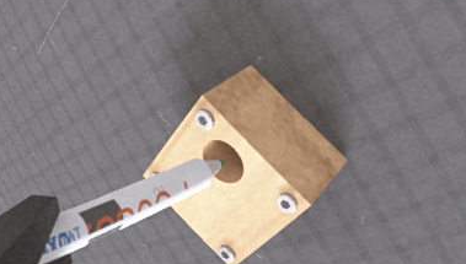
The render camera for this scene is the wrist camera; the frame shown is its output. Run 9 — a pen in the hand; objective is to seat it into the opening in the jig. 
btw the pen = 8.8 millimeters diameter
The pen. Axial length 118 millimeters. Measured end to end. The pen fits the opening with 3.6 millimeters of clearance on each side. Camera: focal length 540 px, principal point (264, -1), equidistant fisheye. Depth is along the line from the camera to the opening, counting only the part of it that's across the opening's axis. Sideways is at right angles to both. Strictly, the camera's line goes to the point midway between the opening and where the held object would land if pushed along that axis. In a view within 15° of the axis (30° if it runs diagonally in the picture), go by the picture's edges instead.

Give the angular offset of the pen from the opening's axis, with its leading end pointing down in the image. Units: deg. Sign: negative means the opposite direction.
8.5
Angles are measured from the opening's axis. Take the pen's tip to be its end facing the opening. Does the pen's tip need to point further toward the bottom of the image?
No
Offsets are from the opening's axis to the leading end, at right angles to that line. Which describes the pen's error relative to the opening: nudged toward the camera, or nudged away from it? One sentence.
It's nudged toward the camera.
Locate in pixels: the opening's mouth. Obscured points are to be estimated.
(222, 161)
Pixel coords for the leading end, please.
(223, 161)
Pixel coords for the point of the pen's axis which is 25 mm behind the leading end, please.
(168, 187)
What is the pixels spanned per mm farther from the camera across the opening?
2.1
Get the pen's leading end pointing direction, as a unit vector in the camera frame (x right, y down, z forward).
[0.52, -0.04, 0.85]
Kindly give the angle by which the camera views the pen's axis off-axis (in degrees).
40.3
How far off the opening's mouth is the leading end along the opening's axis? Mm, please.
8.9 mm
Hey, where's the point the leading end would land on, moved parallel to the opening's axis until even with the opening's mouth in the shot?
(239, 148)
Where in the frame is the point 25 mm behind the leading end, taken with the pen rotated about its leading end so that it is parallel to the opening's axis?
(170, 203)
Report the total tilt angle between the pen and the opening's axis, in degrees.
10.8
